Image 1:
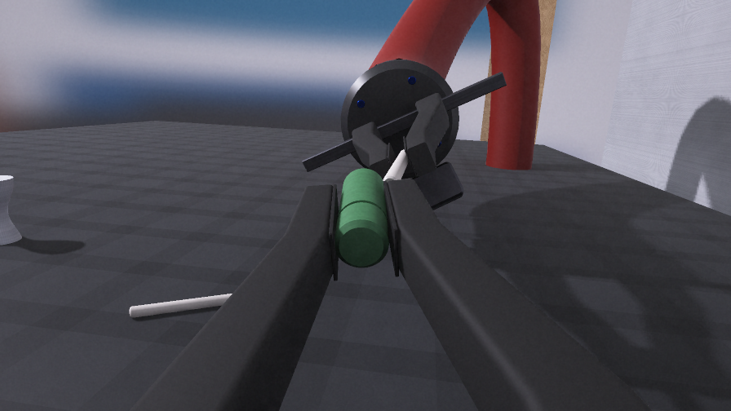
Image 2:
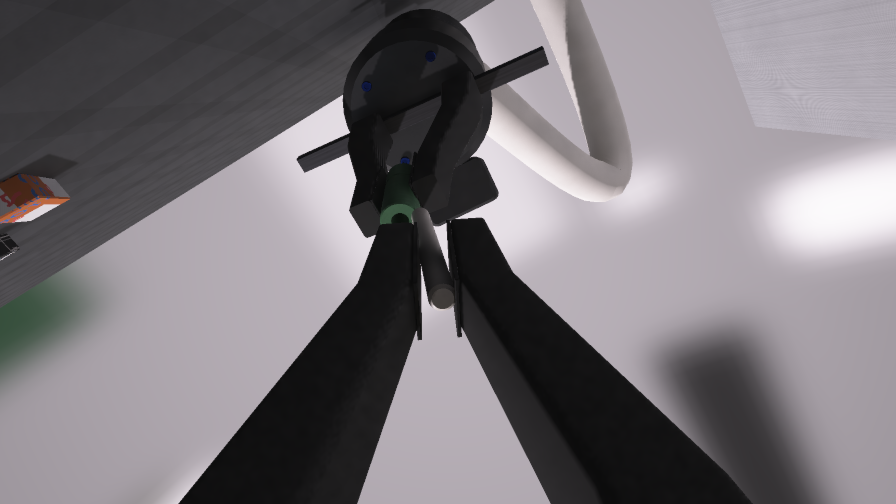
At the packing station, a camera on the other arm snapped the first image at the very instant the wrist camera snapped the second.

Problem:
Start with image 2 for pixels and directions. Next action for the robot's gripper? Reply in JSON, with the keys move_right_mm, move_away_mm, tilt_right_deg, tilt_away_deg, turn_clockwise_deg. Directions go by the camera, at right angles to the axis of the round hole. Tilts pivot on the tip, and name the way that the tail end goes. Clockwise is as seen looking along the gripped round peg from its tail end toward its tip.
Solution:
{"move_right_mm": -5.8, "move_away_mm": 5.9, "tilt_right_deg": -3, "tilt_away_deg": 12, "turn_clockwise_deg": 0}

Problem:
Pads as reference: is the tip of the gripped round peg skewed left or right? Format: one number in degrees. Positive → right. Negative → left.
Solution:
-4
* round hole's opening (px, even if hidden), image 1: [363, 187]
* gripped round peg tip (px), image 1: [389, 184]
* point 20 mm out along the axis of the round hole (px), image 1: [364, 165]
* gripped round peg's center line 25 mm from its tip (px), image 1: [397, 169]
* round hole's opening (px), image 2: [400, 221]
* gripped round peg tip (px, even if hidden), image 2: [420, 215]
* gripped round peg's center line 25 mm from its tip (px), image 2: [427, 241]
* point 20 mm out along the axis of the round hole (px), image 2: [397, 254]
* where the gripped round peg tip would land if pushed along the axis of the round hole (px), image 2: [420, 204]
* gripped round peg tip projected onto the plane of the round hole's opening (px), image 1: [390, 193]

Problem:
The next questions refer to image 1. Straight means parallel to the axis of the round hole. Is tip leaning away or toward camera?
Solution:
toward
